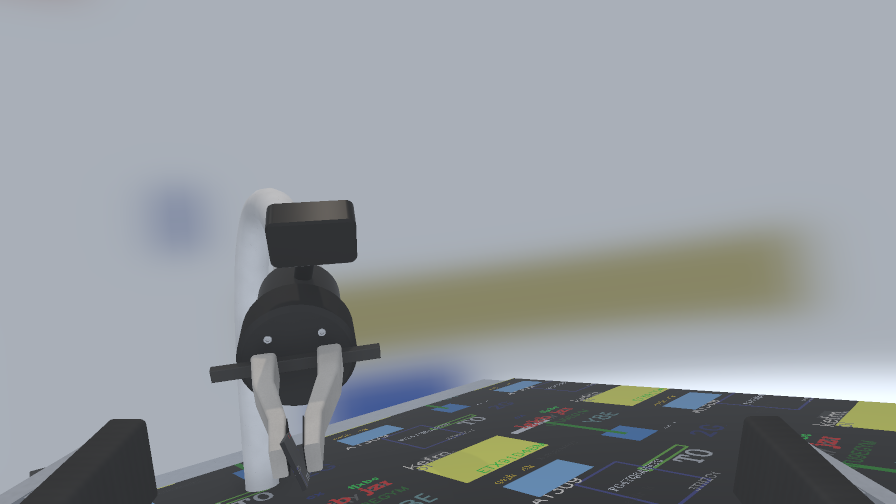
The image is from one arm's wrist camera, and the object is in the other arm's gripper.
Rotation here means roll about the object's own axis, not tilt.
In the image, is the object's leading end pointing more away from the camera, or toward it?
Toward
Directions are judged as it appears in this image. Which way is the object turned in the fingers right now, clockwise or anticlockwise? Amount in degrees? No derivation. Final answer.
21 degrees anticlockwise
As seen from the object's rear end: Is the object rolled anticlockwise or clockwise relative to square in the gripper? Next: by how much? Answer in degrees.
21 degrees clockwise
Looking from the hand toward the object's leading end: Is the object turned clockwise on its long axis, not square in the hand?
Yes
